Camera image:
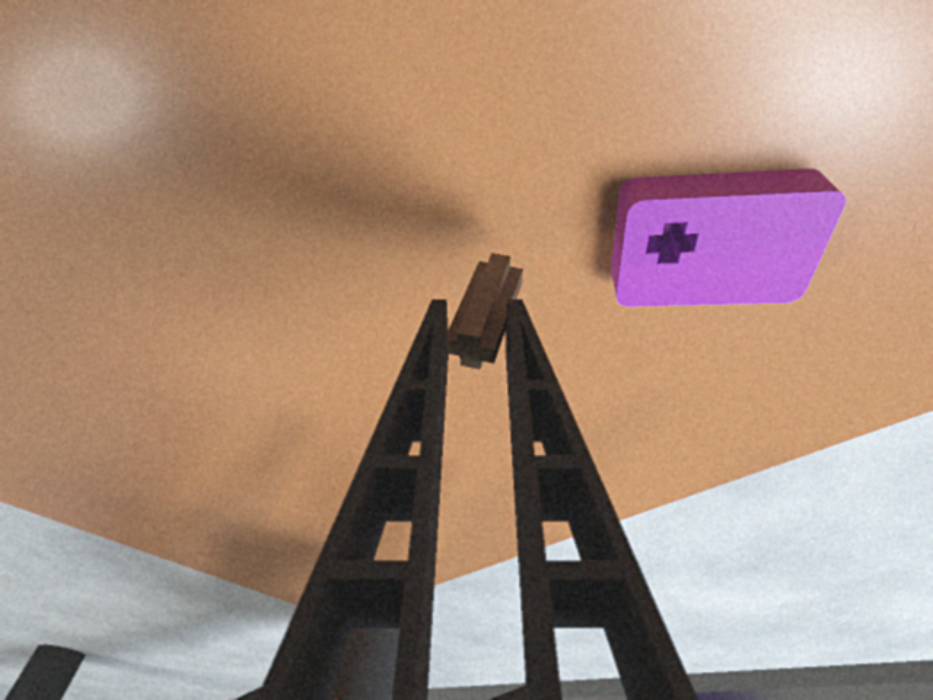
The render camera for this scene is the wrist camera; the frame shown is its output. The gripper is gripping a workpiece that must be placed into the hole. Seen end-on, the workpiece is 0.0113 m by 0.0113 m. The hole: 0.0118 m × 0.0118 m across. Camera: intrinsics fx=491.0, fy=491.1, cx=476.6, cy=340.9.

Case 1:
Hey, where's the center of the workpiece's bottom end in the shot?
(501, 271)
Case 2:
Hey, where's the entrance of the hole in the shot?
(671, 244)
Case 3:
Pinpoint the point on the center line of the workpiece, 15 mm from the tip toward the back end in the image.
(484, 313)
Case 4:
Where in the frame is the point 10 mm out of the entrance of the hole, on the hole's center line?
(680, 266)
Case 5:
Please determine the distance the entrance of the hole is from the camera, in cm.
13.5 cm
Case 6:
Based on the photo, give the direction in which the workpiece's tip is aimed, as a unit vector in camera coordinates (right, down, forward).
[0.28, -0.73, 0.62]
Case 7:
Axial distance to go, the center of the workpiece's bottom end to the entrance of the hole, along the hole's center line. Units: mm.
8 mm
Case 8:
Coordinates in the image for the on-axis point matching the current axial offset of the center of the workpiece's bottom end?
(678, 261)
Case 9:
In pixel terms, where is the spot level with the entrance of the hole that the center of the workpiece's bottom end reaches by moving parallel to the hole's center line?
(501, 254)
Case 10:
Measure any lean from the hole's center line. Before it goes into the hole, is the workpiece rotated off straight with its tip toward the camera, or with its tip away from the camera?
It's rotated with its tip toward the camera.
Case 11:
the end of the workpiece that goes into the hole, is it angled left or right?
right
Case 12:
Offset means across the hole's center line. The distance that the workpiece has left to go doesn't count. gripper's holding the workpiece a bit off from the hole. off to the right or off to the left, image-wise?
to the left
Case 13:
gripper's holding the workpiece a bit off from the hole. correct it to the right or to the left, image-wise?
to the right
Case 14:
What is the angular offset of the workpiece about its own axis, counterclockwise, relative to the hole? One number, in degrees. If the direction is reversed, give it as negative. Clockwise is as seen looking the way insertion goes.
-5
